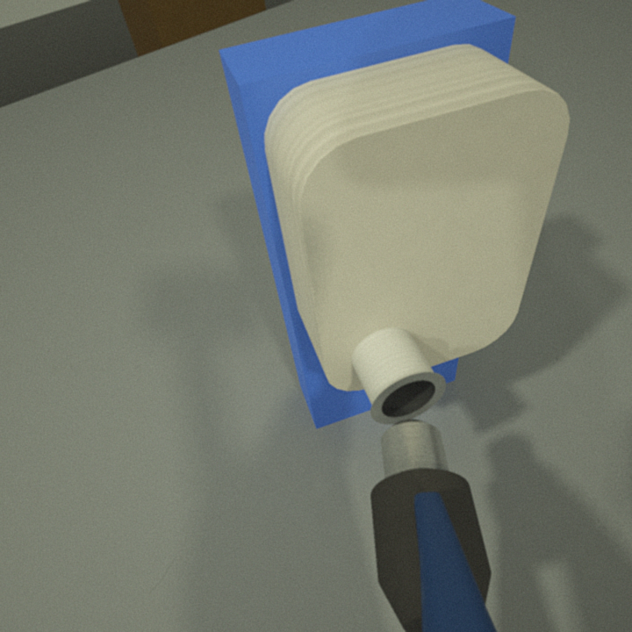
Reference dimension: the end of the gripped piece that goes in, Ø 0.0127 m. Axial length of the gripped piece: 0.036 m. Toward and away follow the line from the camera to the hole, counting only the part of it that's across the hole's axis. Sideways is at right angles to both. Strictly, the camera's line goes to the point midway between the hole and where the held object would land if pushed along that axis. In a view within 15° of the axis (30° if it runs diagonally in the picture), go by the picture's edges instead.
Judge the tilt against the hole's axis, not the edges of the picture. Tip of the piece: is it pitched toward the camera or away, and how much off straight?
Away, 9°

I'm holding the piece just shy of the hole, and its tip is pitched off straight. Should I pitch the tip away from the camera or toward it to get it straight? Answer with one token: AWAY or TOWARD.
TOWARD

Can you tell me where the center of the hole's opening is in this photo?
(408, 399)

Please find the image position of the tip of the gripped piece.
(409, 431)

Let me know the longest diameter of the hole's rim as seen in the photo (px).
59

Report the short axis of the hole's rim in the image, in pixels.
29

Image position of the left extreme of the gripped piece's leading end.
(389, 435)

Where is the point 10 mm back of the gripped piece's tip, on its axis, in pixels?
(416, 474)

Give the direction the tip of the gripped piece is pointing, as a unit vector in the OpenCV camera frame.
[0.00, -0.69, 0.73]

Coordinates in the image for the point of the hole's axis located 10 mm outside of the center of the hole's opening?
(429, 436)

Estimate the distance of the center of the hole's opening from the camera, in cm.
11.2 cm

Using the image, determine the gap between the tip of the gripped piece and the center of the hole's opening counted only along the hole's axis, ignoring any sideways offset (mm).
7.2

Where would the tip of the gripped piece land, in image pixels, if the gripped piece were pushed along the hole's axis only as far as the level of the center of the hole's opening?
(395, 404)
